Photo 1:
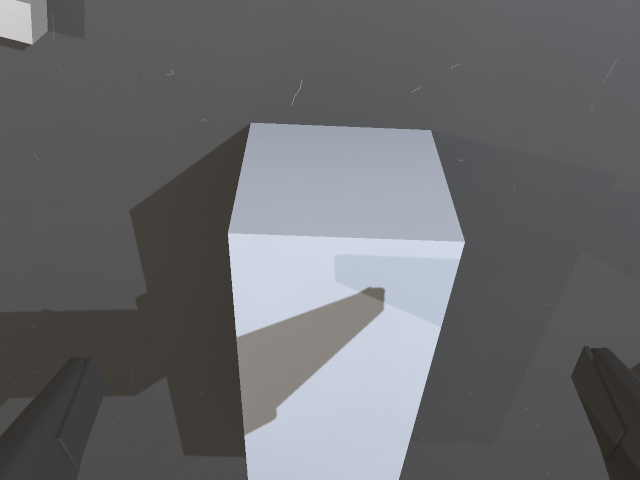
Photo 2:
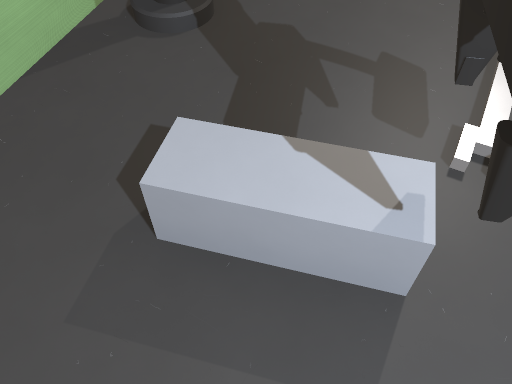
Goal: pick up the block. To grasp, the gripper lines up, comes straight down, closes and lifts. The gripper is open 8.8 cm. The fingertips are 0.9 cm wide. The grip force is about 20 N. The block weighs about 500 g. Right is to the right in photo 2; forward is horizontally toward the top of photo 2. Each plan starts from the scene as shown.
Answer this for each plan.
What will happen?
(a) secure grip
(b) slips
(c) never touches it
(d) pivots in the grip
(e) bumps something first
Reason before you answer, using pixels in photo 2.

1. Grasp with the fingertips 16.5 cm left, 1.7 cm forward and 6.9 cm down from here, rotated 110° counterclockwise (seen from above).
Open fingertips: [87, 212] and [229, 193]
Their height above the table: 3.2 cm
Way in: a finger hits the block at [228, 171].
Answer: e

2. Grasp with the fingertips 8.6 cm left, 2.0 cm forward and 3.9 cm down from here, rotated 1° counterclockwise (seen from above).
Open fingertips: [277, 228] and [297, 117]
Their height above the table: 6.2 cm
Way in: clear.
Between the pads: nothing. They close 0.4 cm short of it.
Answer: c

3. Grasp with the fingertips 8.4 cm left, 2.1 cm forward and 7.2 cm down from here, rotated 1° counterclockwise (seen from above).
Open fingertips: [278, 259] and [295, 152]
Their height above the table: 2.8 cm
Way in: clear.
The fingers overlap it by 2.9 cm from their tips.
Width at the pads: 6.0 cm
Once gripped, the pads press on it about 5° from head-on.
Weight: about 500 g
Center of mass: [287, 203], 0.1 cm horizontally from the middle of where it's gripped
The pads can hold that.
Answer: a

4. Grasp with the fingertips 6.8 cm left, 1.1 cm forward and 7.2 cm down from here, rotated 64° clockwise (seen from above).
Open fingertips: [246, 228] and [379, 198]
Their height above the table: 2.9 cm
Way in: a finger hits the block at [243, 193].
Answer: e

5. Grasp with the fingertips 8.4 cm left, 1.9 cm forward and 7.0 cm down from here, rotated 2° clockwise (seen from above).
Open fingertips: [274, 261] and [299, 153]
Their height above the table: 3.0 cm
Way in: clear.
The fingers overlap it by 2.7 cm from their tips.
Width at the pads: 5.9 cm
Once gripped, the pads press on it head-on.
Weight: about 500 g
Center of mass: [287, 203], 0.0 cm horizontally from the middle of where it's gripped
The pads can hold that.
Answer: a

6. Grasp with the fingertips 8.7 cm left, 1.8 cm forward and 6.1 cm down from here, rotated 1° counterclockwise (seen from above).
Open fingertips: [274, 254] and [293, 144]
Their height above the table: 3.9 cm
Way in: clear.
The fingers overlap it by 1.8 cm from their tips.
Width at the pads: 6.0 cm
Once gripped, the pads press on it about 5° from head-on.
Weight: about 500 g
Center of mass: [287, 203], 0.2 cm horizontally from the middle of where it's gripped
The pads can hold that.
Answer: a
